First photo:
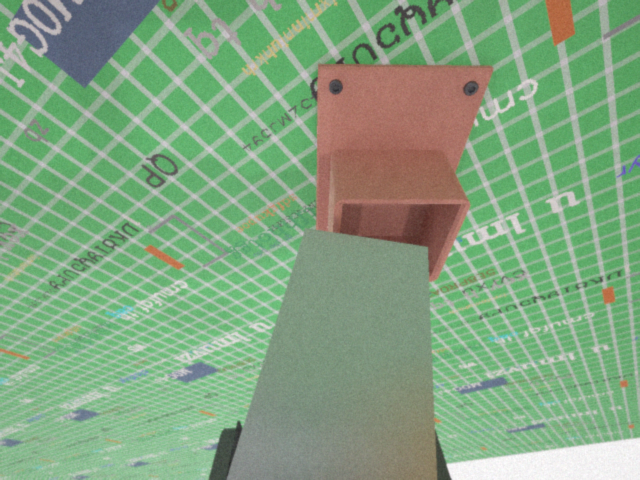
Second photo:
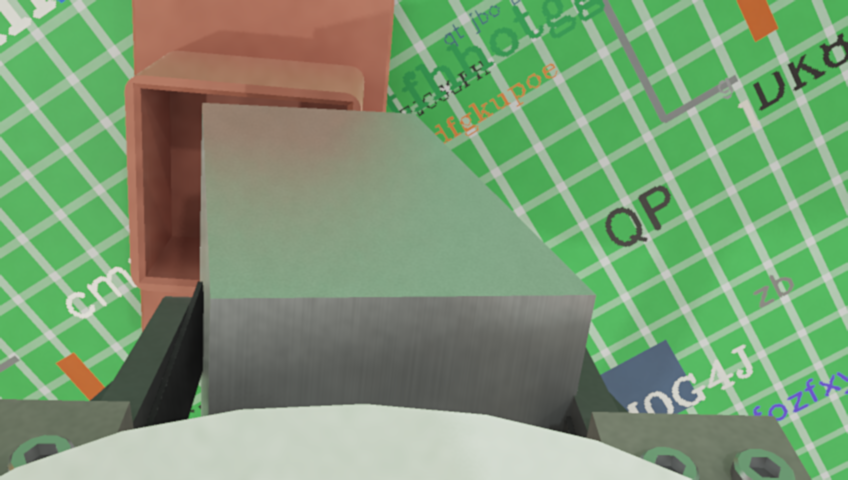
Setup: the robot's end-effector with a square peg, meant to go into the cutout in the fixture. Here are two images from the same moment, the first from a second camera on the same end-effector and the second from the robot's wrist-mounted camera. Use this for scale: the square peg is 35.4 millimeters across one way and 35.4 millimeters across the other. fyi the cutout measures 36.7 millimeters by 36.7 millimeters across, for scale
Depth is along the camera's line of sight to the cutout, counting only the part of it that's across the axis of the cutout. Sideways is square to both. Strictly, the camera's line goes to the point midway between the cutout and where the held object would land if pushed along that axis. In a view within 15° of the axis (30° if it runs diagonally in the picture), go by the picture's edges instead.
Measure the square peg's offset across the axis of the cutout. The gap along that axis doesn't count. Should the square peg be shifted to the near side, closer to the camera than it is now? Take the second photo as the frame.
No

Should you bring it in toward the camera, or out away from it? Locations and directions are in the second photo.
Out away from it

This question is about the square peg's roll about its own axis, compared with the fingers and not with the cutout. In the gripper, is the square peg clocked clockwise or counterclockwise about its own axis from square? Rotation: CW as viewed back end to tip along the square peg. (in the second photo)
Clockwise

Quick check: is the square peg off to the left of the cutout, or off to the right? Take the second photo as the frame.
It's off to the right.

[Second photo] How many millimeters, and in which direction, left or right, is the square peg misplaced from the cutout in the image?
11.3 mm, right

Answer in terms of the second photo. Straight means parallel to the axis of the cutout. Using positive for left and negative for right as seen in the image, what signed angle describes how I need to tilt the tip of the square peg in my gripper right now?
-11°

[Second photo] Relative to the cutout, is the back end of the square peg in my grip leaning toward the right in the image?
Yes

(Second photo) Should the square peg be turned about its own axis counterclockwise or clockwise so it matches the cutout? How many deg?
Counterclockwise, 1 degree

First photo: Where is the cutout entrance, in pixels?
(392, 246)

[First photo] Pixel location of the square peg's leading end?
(358, 274)

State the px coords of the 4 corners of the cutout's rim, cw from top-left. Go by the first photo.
(342, 205), (462, 206), (431, 278), (336, 278)

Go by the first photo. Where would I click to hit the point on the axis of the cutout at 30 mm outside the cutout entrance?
(409, 324)

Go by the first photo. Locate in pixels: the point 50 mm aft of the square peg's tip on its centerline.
(334, 447)

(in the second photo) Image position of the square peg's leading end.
(305, 208)

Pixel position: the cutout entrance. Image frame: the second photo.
(242, 195)

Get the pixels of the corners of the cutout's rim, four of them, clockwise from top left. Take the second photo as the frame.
(139, 89), (347, 106), (335, 291), (144, 278)

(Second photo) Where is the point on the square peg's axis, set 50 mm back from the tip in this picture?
(355, 347)

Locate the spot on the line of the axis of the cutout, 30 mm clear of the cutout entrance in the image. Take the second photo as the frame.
(212, 258)

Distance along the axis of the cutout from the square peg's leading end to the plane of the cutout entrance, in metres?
0.0105 m

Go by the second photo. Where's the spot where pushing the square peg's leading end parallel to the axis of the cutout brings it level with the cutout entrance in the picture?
(310, 189)

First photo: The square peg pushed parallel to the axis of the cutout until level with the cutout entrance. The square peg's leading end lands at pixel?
(355, 250)
